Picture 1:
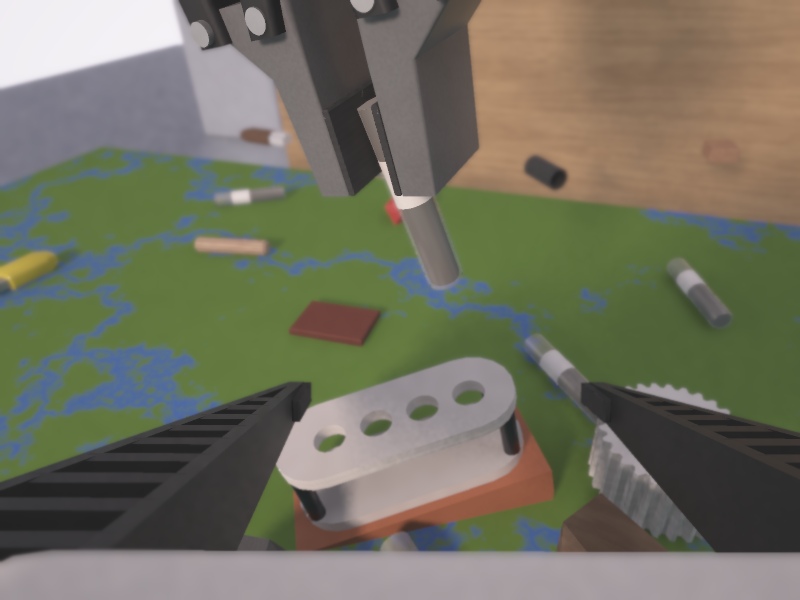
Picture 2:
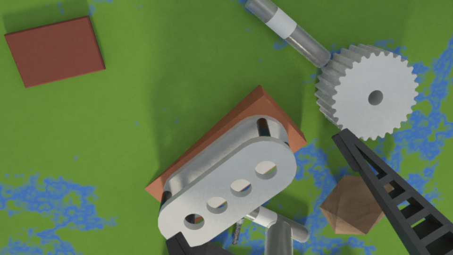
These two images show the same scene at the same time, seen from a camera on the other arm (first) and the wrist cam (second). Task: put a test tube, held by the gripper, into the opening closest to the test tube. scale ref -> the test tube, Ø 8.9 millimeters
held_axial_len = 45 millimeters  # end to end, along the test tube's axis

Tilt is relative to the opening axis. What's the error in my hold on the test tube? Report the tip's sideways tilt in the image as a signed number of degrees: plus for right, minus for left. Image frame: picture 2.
8°
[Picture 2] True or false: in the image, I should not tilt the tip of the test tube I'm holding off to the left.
False
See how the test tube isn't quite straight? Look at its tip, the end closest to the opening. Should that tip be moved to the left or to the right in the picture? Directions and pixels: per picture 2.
Left
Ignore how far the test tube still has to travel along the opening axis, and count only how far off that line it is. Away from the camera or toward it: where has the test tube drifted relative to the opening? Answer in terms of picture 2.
Toward it
